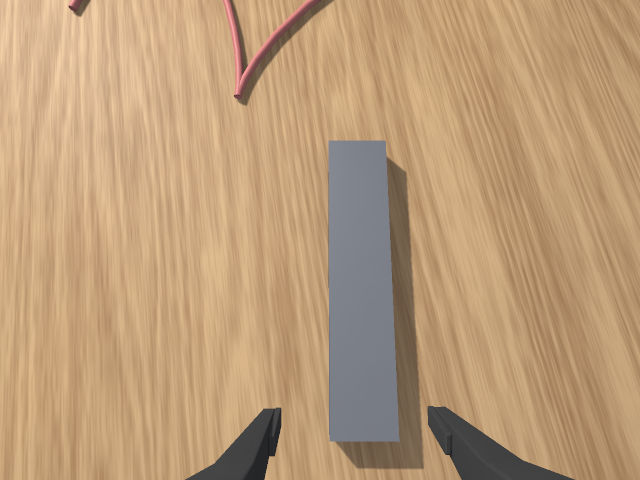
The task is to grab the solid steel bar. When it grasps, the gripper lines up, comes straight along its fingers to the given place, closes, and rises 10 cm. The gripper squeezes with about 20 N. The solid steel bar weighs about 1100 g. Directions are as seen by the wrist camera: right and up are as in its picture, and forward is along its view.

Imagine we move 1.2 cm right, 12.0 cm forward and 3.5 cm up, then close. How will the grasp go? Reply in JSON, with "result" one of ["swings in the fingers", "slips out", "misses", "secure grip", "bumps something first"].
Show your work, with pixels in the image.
Open fingertips: (318, 276) and (393, 275)
Their height above the table: 2.2 cm
Way in: clear.
Between the pads: nothing. They close 0.4 cm short of it.
Answer: {"result": "misses"}

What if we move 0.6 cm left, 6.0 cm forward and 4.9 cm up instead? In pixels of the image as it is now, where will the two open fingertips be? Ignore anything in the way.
(281, 257) and (380, 256)

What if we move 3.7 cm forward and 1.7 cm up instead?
(290, 335) and (403, 334)

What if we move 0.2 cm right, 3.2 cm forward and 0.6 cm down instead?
(294, 393) and (410, 392)

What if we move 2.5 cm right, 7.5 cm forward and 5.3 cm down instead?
(342, 451) and (434, 450)

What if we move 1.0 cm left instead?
(252, 416) and (397, 414)

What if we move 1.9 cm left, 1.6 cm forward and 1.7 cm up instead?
(235, 349) and (364, 347)

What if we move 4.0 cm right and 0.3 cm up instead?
(404, 405) and (550, 404)
